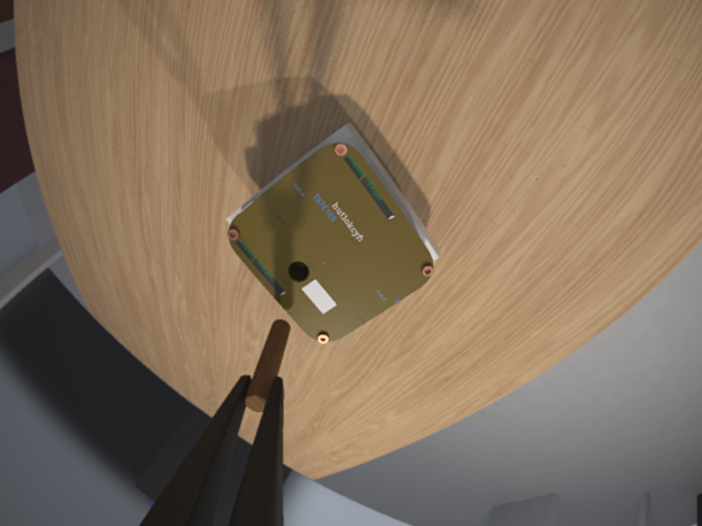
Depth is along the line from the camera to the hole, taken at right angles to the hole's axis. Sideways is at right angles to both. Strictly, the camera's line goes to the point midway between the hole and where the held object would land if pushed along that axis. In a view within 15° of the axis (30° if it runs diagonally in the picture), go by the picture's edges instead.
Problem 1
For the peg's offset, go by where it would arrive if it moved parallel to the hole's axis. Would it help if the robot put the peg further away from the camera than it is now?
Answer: No
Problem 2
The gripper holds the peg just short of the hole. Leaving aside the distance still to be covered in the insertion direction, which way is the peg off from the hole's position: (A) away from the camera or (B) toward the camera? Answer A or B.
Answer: A
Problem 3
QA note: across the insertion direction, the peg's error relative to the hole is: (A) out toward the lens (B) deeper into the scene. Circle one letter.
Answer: B
